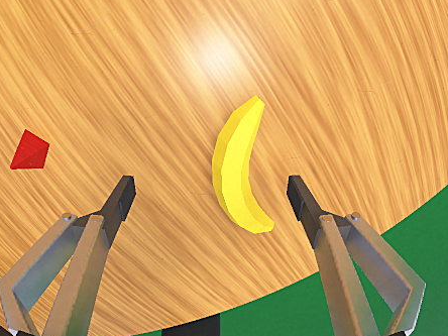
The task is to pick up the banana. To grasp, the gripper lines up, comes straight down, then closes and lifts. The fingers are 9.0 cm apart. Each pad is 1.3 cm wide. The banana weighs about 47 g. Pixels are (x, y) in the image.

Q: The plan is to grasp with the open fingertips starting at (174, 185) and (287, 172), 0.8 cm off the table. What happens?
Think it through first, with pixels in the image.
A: Way in: clear.
The fingers overlap it by 1.6 cm from their tips.
Width at the pads: 2.8 cm
Once gripped, the pads press on it about 5° from head-on.
Weight: about 47 g
Center of mass: (239, 179), 0.7 cm horizontally from the middle of where it's gripped
The pads can hold that.
Answer: It's held firmly, and lifts cleanly.
